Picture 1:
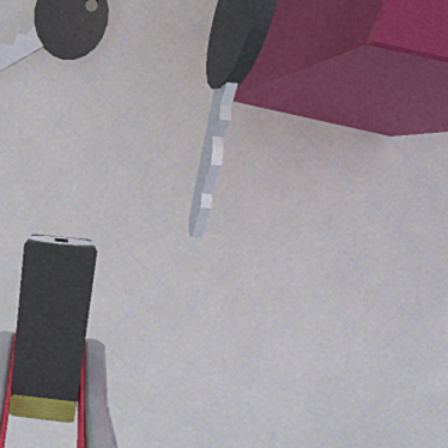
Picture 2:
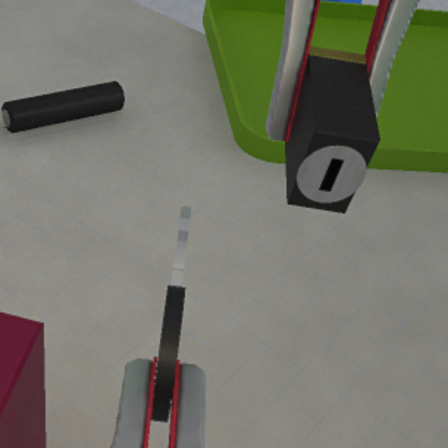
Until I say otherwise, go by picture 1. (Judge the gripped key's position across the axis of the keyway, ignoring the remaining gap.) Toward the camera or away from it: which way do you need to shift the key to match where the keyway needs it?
Toward
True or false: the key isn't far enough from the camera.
False
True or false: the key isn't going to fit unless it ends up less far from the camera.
True
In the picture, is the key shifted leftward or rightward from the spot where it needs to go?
It's shifted rightward.
